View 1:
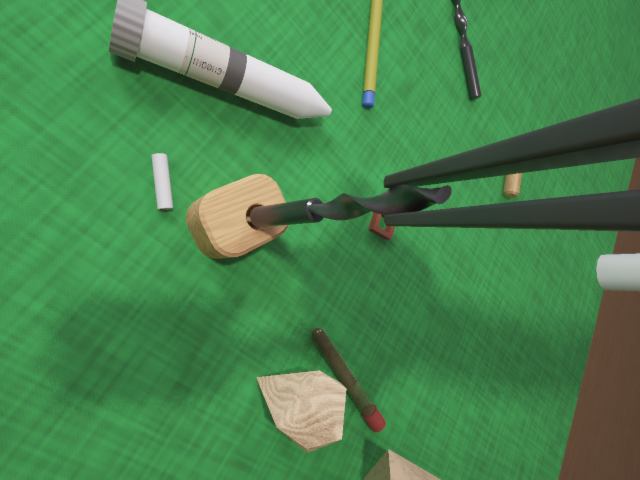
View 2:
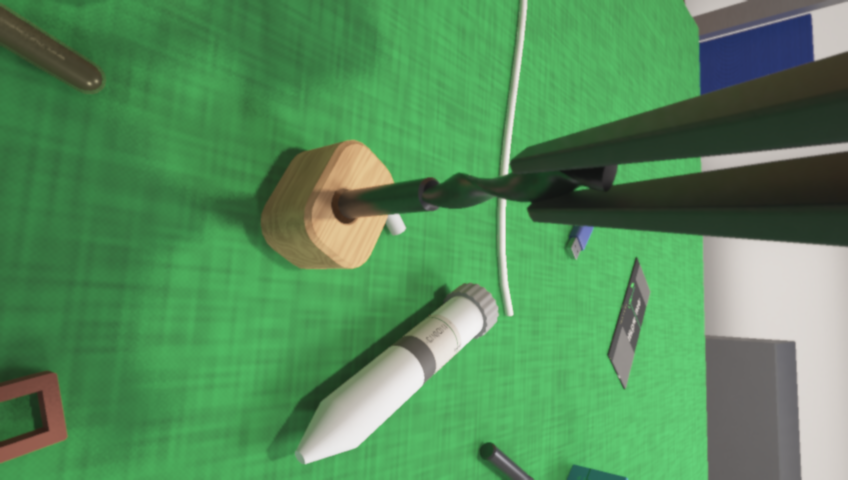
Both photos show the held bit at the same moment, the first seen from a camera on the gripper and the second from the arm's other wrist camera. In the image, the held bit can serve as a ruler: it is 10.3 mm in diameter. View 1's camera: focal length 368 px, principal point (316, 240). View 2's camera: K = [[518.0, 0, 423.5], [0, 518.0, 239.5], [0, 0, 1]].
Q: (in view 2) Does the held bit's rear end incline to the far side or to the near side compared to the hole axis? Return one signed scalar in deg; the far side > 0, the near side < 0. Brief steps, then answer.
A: If it were straight, the held bit would be seen about 42° from end-on
It's seen about 33° from end-on
Its rear end leans 42 - 33 = 9° to the near side, so its leading end points to the far side
Answer: -9
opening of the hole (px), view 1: (258, 217)
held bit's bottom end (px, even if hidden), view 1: (257, 217)
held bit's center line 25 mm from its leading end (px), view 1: (287, 213)
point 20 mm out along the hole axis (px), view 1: (275, 211)
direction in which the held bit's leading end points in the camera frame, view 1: [-0.65, 0.02, 0.76]
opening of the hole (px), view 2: (346, 206)
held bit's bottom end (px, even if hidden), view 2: (348, 204)
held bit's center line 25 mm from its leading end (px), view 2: (390, 199)
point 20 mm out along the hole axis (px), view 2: (385, 200)
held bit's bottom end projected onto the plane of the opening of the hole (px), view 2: (347, 204)
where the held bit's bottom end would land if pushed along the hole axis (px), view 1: (257, 217)
